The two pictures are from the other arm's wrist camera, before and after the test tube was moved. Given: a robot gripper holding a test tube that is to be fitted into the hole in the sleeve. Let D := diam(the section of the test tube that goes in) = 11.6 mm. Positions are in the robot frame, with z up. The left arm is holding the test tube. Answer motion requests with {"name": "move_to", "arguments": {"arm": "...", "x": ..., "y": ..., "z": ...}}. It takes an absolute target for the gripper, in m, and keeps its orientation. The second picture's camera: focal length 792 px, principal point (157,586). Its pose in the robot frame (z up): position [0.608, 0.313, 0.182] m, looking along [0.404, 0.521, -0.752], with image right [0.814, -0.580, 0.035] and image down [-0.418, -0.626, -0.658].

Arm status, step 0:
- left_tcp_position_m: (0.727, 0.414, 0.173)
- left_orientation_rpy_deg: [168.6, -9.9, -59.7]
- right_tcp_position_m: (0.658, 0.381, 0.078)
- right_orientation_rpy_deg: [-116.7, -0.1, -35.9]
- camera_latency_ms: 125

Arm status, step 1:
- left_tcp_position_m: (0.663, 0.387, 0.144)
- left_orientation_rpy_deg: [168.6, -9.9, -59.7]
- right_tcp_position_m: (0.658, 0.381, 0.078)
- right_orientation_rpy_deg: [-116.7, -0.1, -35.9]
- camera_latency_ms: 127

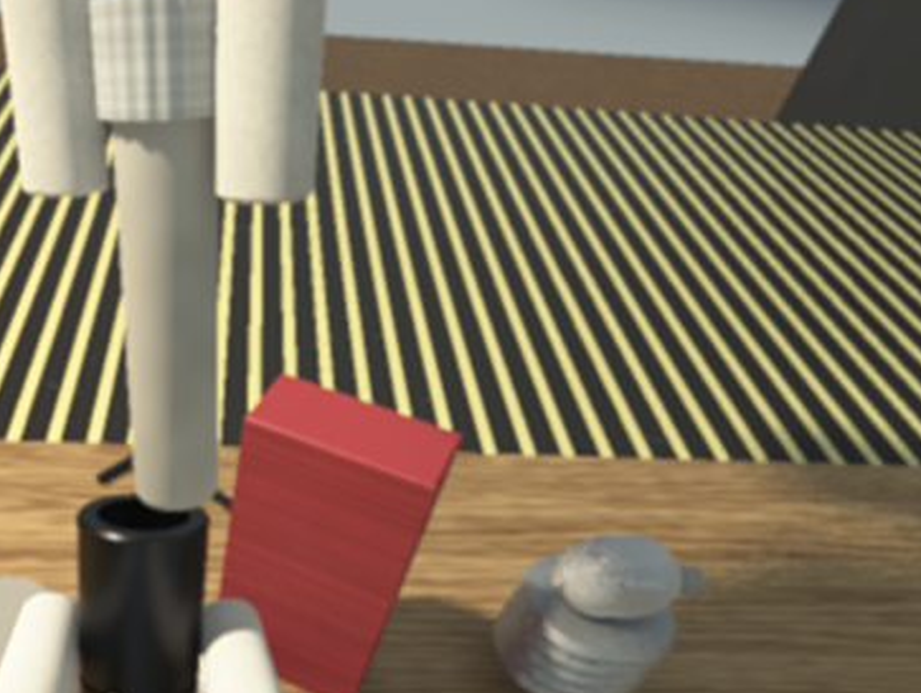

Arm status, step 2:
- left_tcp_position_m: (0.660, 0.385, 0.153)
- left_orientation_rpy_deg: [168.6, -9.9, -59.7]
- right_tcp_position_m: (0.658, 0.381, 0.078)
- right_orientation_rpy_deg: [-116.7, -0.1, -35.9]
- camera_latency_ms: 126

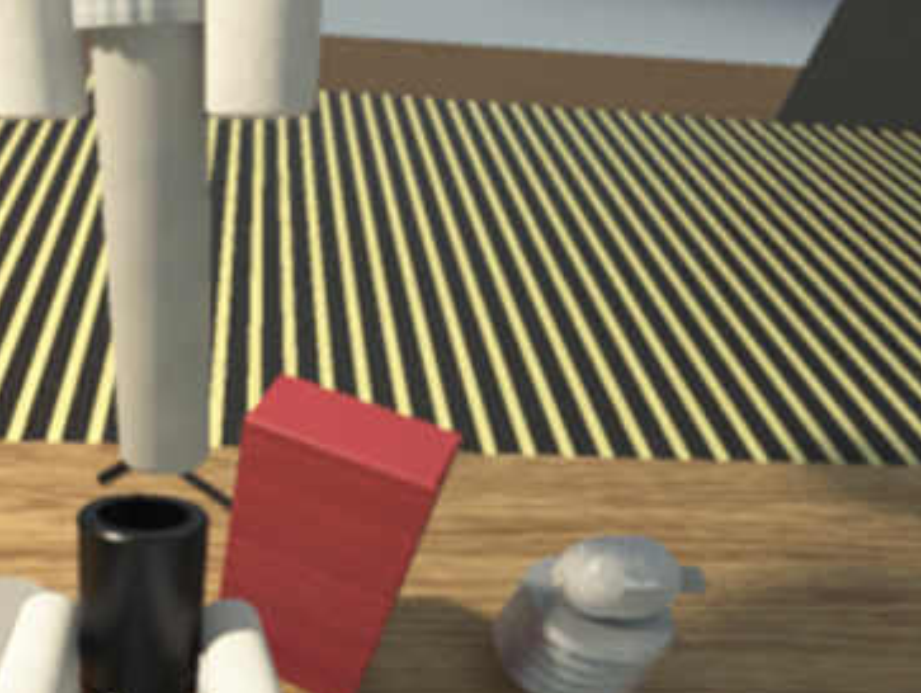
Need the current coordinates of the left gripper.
(0.660, 0.385, 0.153)
